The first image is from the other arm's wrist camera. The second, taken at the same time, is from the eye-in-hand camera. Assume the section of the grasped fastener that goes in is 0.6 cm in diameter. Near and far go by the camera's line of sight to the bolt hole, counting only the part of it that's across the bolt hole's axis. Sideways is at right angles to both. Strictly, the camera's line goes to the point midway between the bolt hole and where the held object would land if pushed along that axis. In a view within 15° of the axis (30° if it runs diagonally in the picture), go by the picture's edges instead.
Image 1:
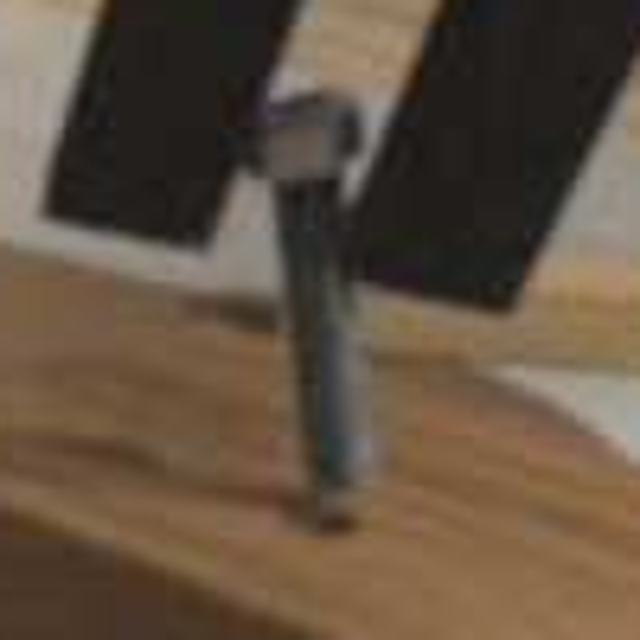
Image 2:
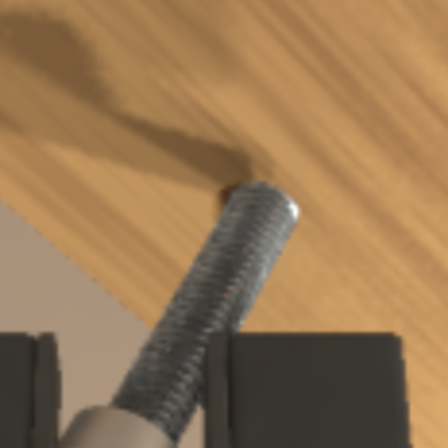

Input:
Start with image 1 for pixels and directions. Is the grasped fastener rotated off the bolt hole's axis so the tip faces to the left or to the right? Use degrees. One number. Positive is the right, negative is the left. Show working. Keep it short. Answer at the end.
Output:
Tip at (341,484)
30 mm back along its center line: (301,136)
If it were straight, that would be at (403,124)
The difference has a component of 98.7 px to the left
At about 13.12 px/mm, that's 98.7 / 13.12 = 7.5 mm
Its back end leans asin(7.5 / 30) = 14° that way, so its tip points to the right
So: 14
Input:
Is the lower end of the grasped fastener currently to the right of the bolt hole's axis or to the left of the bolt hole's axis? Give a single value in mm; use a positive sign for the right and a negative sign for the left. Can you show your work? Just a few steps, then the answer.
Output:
Tip at (341,484), bolt hole at (319,522)
Gap along the axis ≈ 2.4 mm
Pushed straight in, it lands at (336,510)
Its miss has a component of 15.2 px to the right
Scale that way ≈ 12.32 px/mm
Offset = 15.2 / 12.32 = 1.2 mm
So: 1.2
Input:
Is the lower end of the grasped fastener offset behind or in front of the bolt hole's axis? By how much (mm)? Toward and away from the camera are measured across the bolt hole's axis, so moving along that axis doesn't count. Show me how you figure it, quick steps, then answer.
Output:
Image 1: tip at (341,484), bolt hole at (319,522)
Image 2: tip at (266,206), bolt hole at (248,212)
Let g be the gap along the axis, d the offset away from image 1's camera, and s the offset to the right in image 1
s ≈ 1.2 mm
In image 1 it looks 3.3 mm out along the axis: 0.94 g + 0.34 d = 3.3
In image 2 it looks -0.7 mm out along the axis: 0.68 g - 0.73 d + 0.04 s = -0.7
Solving: g = 2.3 mm, d = 3.2 mm
So: 3.2 mm behind
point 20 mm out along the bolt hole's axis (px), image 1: (359,288)
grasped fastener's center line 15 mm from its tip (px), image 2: (198,327)
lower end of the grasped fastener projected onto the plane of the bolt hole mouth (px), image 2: (269,188)
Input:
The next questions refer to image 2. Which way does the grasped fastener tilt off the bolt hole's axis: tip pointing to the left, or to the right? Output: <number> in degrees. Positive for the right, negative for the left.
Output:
15
